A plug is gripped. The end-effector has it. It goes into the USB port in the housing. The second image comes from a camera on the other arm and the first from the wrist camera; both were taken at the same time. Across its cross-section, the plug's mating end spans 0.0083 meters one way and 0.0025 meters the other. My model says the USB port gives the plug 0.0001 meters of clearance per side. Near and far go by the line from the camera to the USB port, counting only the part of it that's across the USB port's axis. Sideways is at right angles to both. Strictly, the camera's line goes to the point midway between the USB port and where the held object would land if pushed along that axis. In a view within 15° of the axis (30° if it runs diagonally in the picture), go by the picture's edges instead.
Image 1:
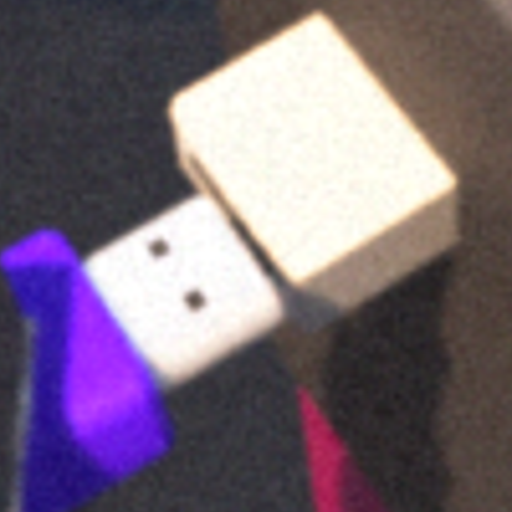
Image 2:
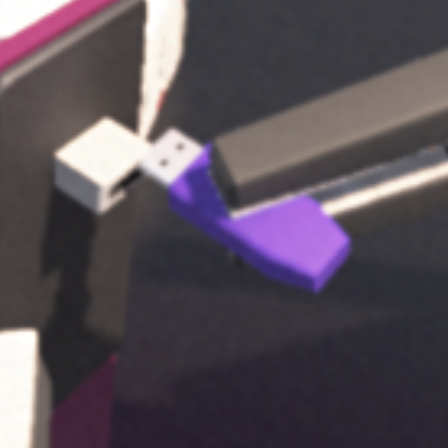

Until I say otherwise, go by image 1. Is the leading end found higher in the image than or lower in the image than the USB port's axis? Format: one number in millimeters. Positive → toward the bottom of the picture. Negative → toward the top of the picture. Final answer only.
1.7
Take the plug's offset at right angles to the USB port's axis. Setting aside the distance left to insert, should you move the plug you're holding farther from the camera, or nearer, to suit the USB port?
Farther
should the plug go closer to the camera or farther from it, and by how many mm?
farther from the camera, 5.9 mm
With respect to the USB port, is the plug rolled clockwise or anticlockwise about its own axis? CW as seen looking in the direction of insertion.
anticlockwise
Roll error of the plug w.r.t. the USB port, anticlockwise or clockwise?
anticlockwise
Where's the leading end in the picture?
(244, 255)
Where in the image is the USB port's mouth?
(234, 219)
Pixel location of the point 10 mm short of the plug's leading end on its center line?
(57, 365)
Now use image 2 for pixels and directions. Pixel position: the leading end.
(155, 148)
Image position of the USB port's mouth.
(127, 180)
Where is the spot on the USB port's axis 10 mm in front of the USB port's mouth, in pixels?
(180, 214)
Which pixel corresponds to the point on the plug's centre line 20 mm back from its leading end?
(265, 221)
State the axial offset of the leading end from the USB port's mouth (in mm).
1.6
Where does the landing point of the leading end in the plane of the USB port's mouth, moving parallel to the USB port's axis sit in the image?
(146, 143)
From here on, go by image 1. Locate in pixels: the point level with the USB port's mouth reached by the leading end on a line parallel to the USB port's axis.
(273, 237)
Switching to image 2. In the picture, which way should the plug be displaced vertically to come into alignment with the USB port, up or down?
Down
